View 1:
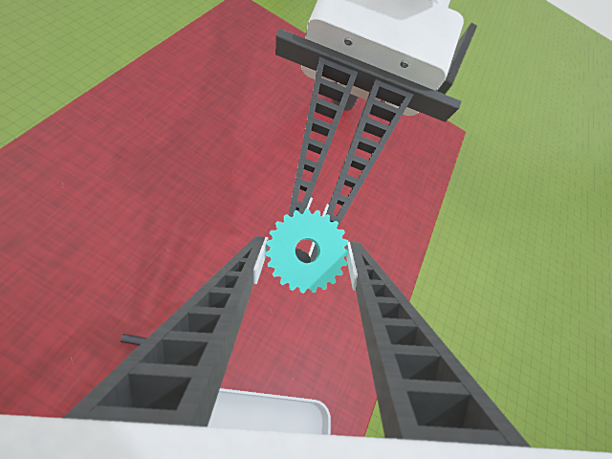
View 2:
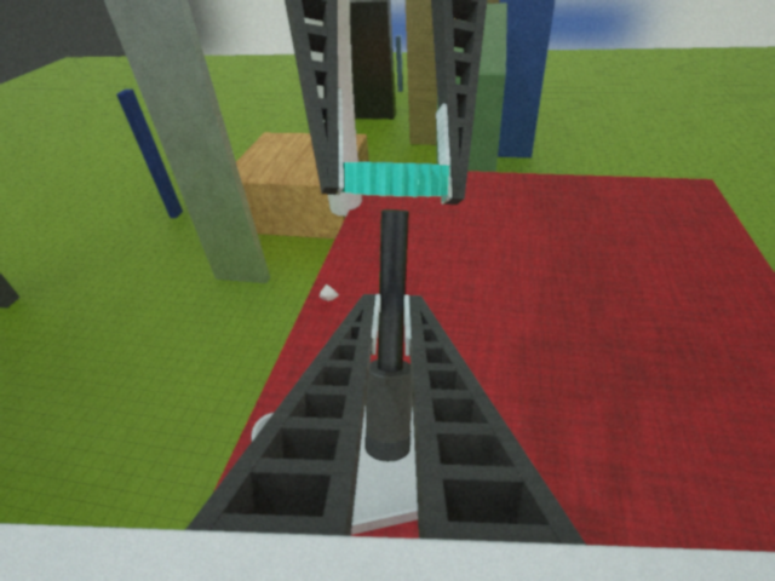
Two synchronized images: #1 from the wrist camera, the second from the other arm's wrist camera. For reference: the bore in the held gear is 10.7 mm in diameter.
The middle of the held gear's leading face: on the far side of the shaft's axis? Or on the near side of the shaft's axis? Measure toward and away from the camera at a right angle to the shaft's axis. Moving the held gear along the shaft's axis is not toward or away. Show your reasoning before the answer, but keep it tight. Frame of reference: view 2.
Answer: Leading end at (393, 192), shaft at (395, 210)
Gap along the axis ≈ 6.2 mm
Pushed straight on, it lands at (393, 211)
Its miss has a component of 1.3 px to the near side
Scale that way ≈ 0.27 px/mm
Offset = 1.3 / 0.27 = 4.8 mm
=> Near side
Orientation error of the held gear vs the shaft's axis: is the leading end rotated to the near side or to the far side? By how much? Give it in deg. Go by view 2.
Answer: 0°
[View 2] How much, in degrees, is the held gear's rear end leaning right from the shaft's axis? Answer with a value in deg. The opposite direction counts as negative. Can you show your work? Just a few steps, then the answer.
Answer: Leading end at (393, 192)
10 mm back along its center line: (394, 161)
If it were straight, that would be at (394, 161)
The difference has a component of 0.0 px right
At about 3.09 px/mm, that's 0.0 / 3.09 = 0.0 mm
Its rear end leans asin(0.0 / 10) = 0° that way
=> 0
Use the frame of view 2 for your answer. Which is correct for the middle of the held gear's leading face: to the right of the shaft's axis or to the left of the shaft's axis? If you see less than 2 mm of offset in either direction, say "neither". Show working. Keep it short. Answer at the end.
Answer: Leading end at (393, 192), shaft at (395, 210)
Gap along the axis ≈ 6.2 mm
Pushed straight on, it lands at (393, 211)
Its miss has a component of 1.8 px left
Scale that way ≈ 2.96 px/mm
Offset = 1.8 / 2.96 = 0.6 mm
=> neither
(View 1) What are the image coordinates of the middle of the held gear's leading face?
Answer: (306, 251)
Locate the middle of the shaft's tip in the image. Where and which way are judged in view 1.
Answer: (300, 261)
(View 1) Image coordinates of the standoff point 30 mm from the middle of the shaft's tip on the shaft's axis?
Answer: (304, 260)
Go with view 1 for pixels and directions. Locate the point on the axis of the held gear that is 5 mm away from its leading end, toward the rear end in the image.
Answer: (306, 251)
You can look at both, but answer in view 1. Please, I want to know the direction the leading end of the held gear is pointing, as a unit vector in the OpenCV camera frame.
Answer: [-0.07, 0.10, 0.99]
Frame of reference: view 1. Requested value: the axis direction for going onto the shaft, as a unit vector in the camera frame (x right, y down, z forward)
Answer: [-0.07, 0.10, 0.99]
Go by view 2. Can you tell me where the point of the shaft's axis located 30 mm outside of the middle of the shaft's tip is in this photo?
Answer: (397, 117)
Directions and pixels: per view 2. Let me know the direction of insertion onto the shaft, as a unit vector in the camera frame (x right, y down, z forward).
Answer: [-0.03, 0.97, 0.26]
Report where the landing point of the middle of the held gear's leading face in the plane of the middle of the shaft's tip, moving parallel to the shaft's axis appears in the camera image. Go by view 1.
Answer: (305, 251)
